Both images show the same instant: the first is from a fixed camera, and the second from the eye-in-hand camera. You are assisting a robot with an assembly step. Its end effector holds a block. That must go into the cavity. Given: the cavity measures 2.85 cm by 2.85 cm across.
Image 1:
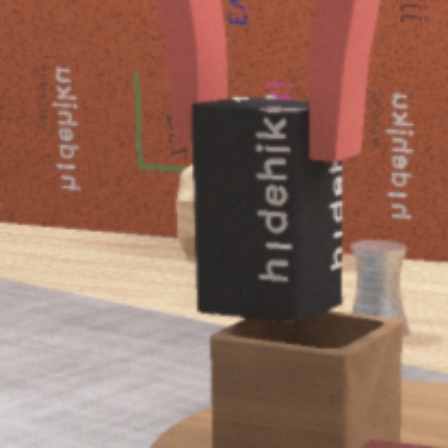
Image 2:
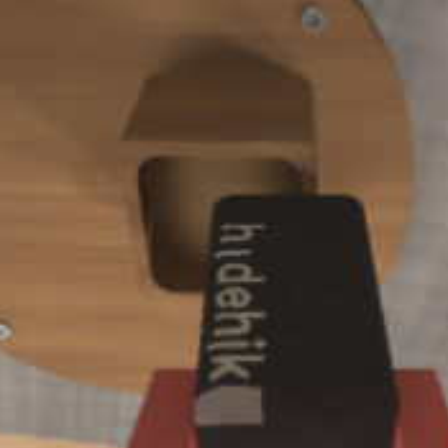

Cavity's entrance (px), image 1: (308, 328)
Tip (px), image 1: (271, 307)
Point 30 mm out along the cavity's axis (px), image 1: (308, 198)
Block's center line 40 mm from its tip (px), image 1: (268, 134)
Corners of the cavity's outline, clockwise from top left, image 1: (222, 334), (281, 306), (390, 321), (338, 350)
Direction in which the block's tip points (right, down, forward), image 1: [-0.04, 0.96, 0.28]
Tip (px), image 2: (289, 258)
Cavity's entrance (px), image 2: (223, 229)
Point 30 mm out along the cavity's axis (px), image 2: (208, 331)
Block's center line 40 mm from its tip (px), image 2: (295, 418)
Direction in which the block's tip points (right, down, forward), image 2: [-0.08, -0.67, 0.74]
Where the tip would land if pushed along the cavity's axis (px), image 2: (289, 251)
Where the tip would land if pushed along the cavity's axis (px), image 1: (271, 317)

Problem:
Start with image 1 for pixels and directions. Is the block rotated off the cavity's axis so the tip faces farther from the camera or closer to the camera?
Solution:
Closer

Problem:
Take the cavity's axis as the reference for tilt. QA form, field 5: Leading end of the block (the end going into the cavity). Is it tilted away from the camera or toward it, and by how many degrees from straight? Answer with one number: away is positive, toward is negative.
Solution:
-3.3°

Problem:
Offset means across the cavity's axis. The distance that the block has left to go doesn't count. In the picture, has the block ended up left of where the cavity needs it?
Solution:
Yes

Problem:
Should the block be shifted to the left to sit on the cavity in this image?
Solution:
No

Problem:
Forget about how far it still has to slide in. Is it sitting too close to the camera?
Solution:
No

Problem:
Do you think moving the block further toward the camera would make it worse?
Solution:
No

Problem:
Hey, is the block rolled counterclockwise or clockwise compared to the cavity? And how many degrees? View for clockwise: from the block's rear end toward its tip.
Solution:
Clockwise, 0.1 deg

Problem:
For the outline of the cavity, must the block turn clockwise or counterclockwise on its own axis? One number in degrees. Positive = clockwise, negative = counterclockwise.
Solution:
-0.1
